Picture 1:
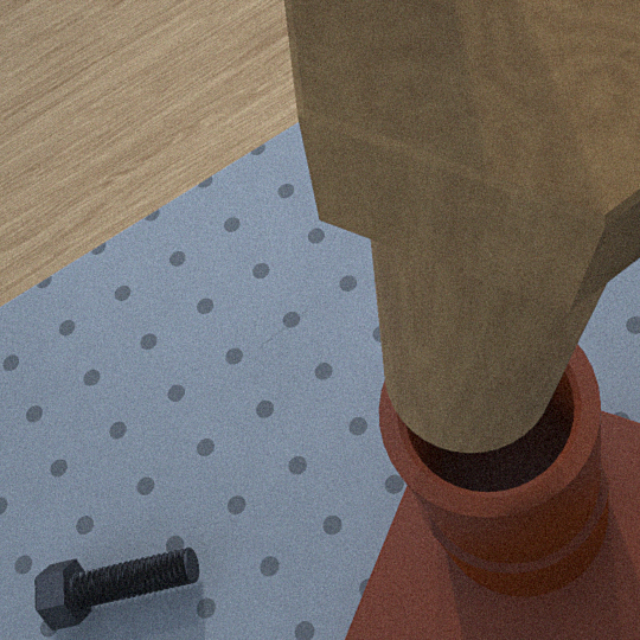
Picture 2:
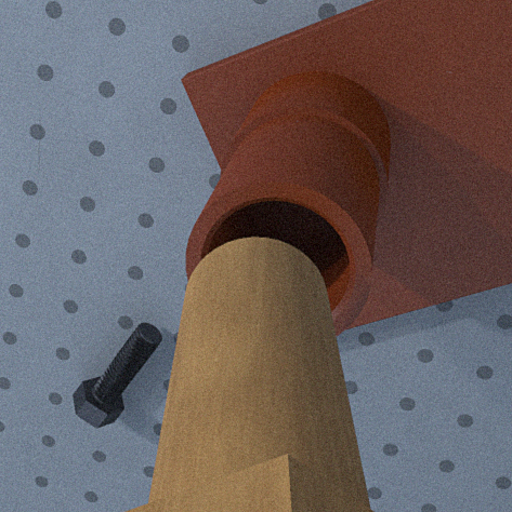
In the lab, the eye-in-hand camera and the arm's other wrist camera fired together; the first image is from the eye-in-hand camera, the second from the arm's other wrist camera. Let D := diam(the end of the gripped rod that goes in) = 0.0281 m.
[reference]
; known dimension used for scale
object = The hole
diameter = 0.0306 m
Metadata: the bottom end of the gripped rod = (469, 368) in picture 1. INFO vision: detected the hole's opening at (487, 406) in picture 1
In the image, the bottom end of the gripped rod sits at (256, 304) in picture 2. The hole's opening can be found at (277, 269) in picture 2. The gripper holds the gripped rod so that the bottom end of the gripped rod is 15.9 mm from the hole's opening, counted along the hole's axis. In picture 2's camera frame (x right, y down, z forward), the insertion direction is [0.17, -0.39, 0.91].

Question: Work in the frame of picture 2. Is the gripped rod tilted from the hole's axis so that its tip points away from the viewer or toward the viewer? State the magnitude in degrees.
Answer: away, 6.8°

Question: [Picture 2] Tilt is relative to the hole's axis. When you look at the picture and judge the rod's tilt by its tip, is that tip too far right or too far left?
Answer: The tip is too far left.

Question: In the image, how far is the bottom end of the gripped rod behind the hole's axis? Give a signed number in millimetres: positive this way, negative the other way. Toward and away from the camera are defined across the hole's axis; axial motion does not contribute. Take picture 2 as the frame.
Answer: 0.5

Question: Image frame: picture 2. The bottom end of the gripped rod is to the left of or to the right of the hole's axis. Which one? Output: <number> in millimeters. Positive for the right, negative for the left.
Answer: -1.9

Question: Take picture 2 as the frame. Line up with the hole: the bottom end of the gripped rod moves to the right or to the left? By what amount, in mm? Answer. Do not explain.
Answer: right, 1.9 mm
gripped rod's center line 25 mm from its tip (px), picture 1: (478, 317)
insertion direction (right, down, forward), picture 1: [0.17, 0.39, 0.91]
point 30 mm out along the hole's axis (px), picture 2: (254, 342)
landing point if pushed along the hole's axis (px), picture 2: (267, 269)
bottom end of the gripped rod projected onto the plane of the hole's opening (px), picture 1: (479, 399)

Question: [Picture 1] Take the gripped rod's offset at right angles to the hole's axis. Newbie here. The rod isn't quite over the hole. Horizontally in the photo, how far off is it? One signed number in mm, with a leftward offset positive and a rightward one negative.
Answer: +0.9 mm

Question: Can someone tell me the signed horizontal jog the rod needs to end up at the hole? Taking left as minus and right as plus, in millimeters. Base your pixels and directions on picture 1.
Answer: +0.9 mm
